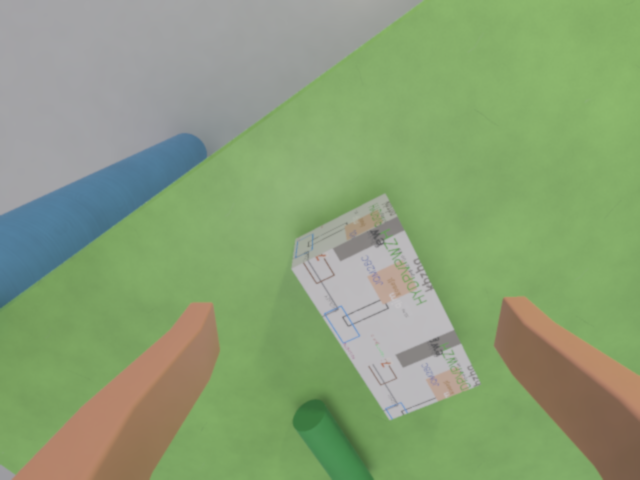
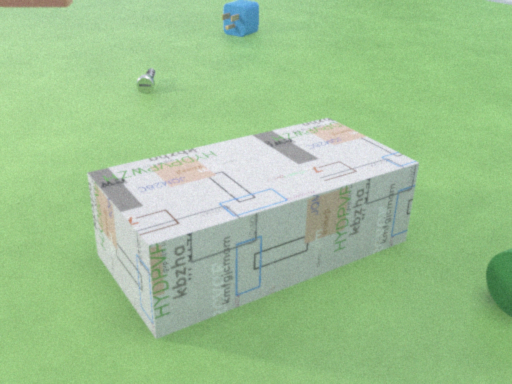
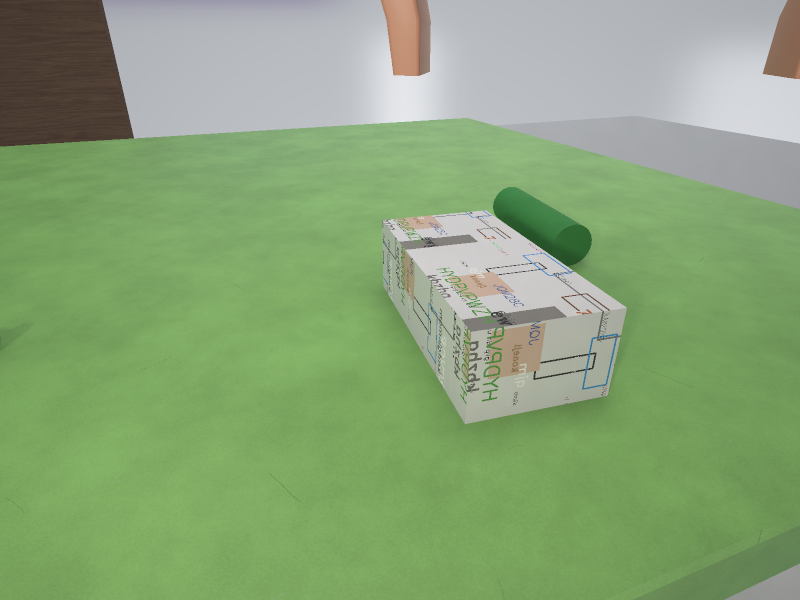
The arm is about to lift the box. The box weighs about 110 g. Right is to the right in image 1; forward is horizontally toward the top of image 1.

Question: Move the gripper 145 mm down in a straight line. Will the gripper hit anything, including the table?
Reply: Yes.
